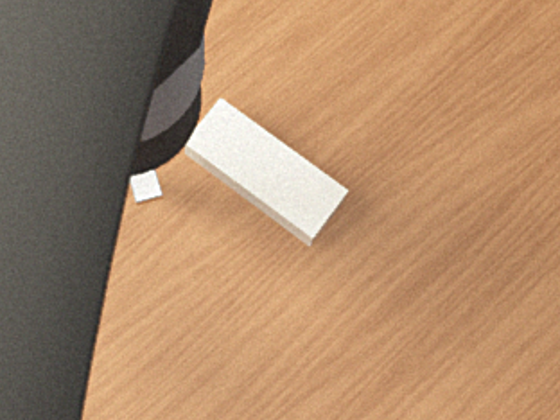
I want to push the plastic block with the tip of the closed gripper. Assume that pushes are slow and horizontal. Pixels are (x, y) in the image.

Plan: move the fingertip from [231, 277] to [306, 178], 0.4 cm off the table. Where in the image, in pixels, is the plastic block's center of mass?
[264, 171]

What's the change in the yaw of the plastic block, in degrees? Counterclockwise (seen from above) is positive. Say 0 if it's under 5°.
38
